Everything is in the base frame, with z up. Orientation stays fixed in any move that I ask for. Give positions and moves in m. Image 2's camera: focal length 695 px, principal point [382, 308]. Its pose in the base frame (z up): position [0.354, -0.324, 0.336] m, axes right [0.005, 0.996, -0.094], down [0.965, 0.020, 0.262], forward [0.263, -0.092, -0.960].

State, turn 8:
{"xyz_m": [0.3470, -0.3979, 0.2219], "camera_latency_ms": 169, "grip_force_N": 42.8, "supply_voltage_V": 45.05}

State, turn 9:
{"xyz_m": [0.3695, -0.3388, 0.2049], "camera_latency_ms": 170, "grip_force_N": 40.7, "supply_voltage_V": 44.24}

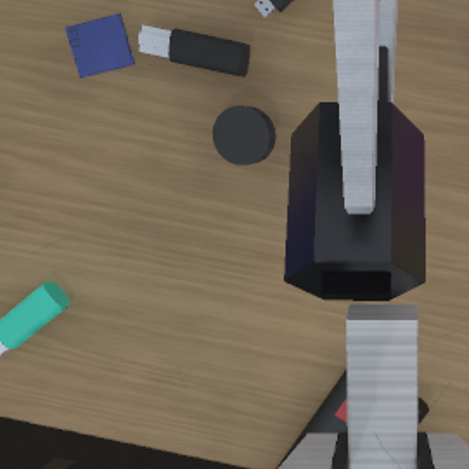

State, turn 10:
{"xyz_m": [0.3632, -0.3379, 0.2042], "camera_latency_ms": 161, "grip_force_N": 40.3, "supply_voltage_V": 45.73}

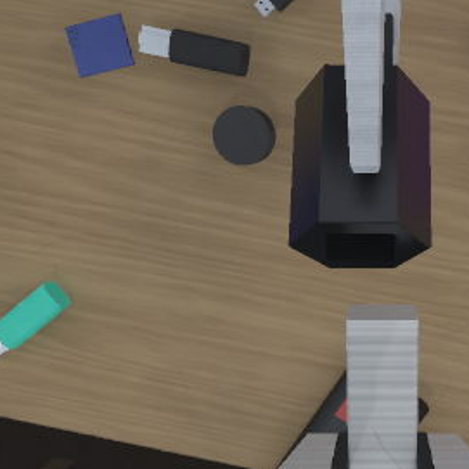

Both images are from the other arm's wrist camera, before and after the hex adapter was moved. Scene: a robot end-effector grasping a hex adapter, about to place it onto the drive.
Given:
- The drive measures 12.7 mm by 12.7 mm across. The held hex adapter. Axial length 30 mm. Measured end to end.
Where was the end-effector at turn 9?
[0.3695, -0.3388, 0.2049]
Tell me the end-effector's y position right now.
-0.3379 m
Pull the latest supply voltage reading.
45.73 V
